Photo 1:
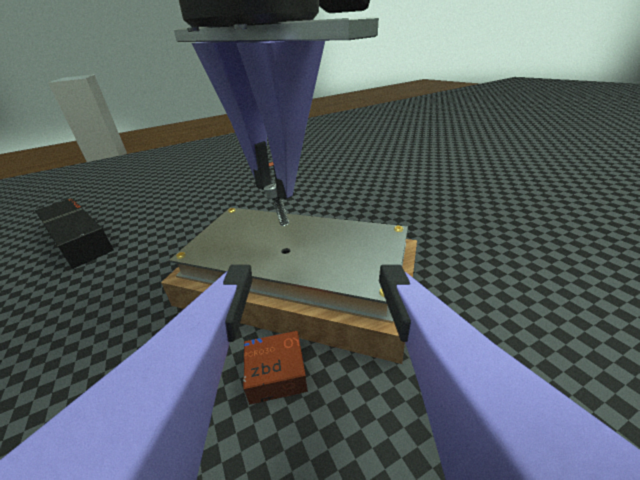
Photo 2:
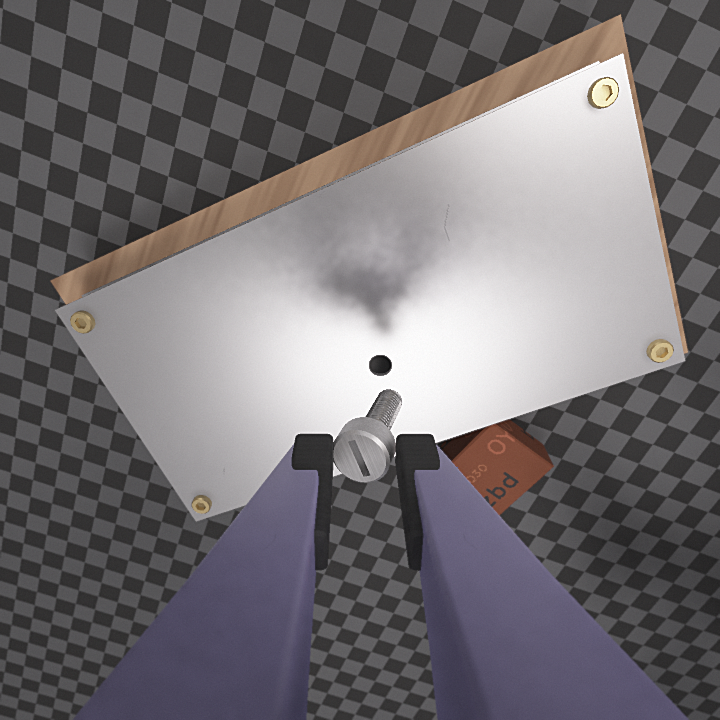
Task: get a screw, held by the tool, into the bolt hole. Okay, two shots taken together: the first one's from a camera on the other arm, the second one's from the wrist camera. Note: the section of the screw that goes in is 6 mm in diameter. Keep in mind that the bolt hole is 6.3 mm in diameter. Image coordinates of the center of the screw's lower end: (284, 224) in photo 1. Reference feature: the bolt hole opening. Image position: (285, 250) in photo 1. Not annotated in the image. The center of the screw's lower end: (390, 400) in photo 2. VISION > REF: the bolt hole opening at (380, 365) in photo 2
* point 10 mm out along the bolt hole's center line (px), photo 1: (283, 238)
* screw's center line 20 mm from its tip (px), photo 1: (275, 193)
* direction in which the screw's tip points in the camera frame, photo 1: [0.25, 0.90, 0.36]
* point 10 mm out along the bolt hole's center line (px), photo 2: (380, 381)
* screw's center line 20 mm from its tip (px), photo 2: (366, 445)
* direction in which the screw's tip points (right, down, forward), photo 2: [0.29, -0.39, 0.88]
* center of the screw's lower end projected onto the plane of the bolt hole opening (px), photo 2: (389, 363)
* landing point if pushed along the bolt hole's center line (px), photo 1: (289, 251)

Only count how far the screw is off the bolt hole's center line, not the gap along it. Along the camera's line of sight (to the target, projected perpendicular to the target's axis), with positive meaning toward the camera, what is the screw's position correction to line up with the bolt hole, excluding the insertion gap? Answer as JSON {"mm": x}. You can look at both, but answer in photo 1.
{"mm": -1.4}

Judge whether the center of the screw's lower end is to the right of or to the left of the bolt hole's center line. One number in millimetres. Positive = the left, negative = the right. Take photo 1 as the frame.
-1.9

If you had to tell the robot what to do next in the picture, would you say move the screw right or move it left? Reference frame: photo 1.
I'd say move it left.

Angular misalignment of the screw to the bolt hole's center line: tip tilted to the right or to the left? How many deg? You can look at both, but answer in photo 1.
right, 8.2°

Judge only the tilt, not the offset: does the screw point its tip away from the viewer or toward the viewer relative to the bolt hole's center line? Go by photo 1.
toward

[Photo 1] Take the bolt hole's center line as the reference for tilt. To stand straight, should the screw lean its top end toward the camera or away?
toward
